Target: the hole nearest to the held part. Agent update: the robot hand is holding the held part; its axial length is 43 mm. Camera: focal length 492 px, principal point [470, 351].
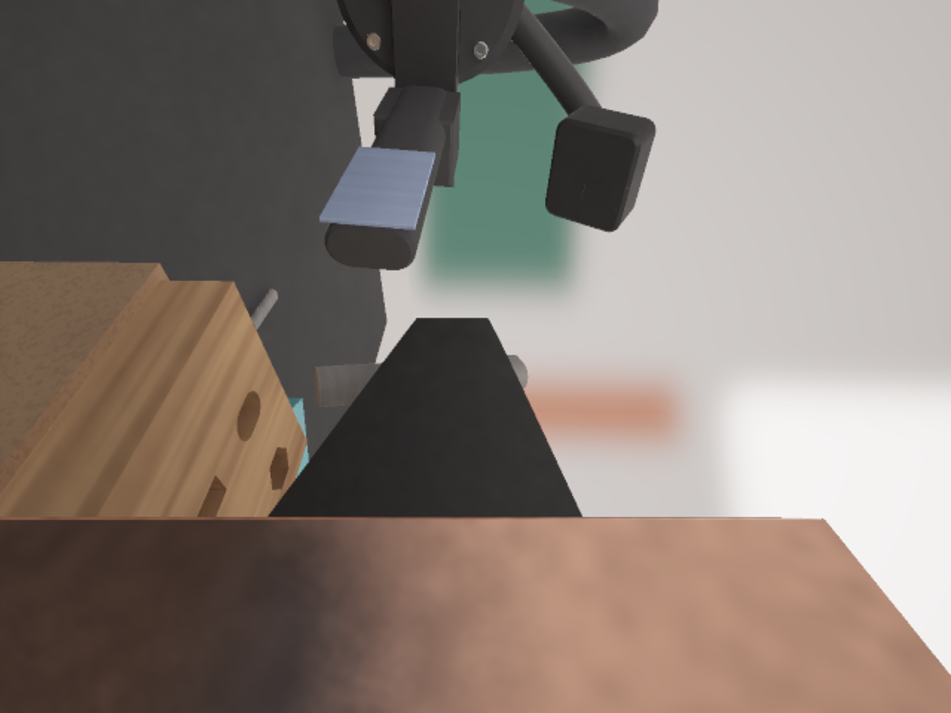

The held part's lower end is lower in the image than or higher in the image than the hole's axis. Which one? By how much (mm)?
Higher, 5.8 mm
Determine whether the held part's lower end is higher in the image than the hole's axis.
Yes
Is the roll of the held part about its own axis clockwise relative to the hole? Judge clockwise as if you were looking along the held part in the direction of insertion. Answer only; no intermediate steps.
Yes
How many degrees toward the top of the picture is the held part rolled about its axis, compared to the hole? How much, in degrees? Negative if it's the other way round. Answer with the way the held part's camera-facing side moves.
+17.4
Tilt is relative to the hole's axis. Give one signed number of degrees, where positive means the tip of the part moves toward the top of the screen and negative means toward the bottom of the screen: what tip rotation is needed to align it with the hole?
6.3
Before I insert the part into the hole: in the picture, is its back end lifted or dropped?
Lifted
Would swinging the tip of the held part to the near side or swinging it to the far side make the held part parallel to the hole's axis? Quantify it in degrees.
Far side, 23.2°
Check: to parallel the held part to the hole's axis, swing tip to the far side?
Yes
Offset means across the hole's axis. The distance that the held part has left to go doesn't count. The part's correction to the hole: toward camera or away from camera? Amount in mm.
Away from camera, 2.7 mm.
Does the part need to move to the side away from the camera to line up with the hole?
Yes
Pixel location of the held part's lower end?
[317, 386]
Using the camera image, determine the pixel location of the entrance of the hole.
[249, 415]
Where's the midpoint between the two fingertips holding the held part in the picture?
[453, 361]
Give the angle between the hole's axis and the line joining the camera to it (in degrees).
64.1°
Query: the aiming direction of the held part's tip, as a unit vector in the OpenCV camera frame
[-0.93, 0.05, -0.37]
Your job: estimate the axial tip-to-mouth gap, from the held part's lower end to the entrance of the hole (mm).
14.1 mm
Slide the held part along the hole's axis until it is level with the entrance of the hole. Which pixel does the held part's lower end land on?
[244, 385]
